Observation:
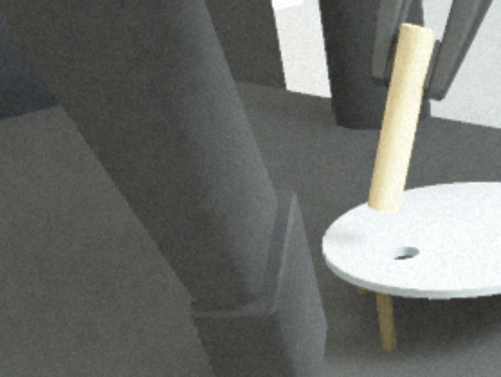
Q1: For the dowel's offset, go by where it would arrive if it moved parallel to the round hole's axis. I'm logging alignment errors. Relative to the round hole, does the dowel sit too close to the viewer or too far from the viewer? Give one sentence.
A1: It sits too far from the viewer.
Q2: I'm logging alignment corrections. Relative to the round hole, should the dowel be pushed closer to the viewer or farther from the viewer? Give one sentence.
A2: It should be pushed closer to the viewer.
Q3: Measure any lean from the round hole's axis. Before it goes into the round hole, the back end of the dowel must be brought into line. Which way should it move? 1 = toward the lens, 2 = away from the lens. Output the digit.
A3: 1
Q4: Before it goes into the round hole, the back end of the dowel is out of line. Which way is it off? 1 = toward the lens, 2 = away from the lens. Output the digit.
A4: 2
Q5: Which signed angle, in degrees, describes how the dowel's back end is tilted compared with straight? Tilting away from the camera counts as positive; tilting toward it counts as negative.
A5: +4.9°
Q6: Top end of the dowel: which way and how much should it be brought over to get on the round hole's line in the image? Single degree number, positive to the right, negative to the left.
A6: -17.5°
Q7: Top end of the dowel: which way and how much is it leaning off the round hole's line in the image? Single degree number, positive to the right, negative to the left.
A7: 17.5°
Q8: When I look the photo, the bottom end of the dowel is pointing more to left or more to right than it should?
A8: left
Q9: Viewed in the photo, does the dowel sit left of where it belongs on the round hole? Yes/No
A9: Yes
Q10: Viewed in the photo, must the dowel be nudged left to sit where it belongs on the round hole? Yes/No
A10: No
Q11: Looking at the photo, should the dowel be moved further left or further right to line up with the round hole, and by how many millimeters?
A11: Further right, 5.2 mm
